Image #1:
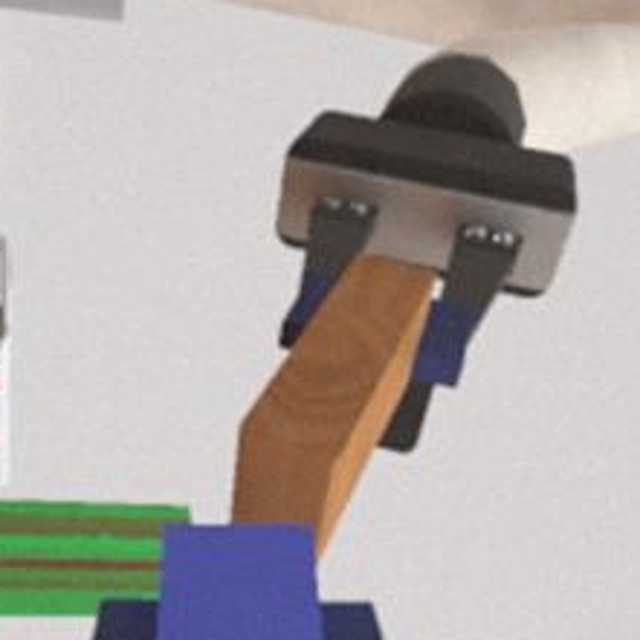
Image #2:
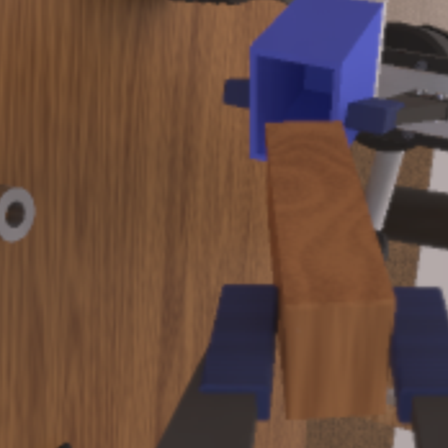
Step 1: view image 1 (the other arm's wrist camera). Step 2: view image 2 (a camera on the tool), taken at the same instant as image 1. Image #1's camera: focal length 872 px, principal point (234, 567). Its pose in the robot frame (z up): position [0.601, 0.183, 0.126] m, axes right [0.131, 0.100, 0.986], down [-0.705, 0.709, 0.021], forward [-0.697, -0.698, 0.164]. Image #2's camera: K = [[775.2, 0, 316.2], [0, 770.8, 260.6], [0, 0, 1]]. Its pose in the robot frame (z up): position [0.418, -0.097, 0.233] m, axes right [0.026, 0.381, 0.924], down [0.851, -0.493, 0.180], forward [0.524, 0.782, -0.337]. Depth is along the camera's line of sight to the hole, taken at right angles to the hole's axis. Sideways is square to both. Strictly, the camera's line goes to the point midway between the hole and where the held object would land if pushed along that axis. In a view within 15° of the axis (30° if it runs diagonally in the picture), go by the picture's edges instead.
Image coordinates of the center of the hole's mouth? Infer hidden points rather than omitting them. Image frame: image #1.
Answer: (236, 586)

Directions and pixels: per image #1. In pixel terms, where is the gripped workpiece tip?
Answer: (278, 501)

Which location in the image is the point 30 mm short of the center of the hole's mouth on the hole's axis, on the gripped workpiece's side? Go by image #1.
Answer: (235, 467)

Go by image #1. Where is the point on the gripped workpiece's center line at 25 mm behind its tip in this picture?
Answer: (322, 425)

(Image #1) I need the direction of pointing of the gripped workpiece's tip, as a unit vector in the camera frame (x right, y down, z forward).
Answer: [-0.38, 0.65, -0.66]

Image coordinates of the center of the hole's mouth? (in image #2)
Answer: (293, 113)

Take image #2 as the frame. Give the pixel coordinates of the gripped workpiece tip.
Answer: (302, 169)

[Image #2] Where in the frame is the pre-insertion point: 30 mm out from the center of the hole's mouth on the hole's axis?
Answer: (251, 171)

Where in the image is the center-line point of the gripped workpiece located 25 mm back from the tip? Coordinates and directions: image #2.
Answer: (312, 221)

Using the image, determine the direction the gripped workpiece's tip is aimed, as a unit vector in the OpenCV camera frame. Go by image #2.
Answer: [-0.10, -0.56, 0.82]

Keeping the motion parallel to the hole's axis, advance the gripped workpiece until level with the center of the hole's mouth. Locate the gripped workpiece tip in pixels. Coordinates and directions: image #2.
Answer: (319, 143)

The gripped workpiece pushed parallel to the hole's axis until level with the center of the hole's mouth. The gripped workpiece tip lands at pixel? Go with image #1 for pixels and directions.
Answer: (281, 560)

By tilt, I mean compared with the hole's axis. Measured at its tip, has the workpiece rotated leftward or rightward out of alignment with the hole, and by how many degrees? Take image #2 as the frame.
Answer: Leftward, 18°

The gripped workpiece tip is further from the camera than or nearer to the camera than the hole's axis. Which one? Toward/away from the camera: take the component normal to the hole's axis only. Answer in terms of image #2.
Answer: Further

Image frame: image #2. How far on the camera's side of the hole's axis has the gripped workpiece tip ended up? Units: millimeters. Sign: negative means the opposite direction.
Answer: -3.1

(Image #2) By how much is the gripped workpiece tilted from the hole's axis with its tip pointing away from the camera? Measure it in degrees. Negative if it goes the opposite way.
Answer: 15

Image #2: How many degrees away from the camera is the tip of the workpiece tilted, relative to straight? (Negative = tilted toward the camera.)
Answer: 15°

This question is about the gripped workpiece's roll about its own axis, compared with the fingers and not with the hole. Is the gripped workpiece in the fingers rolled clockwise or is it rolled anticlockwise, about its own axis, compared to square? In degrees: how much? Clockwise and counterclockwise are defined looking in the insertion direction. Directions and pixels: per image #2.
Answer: 0°

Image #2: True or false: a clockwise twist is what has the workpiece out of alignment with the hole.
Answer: False

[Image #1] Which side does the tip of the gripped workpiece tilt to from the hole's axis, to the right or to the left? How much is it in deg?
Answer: 22° left

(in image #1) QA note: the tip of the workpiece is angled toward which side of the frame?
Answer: Left
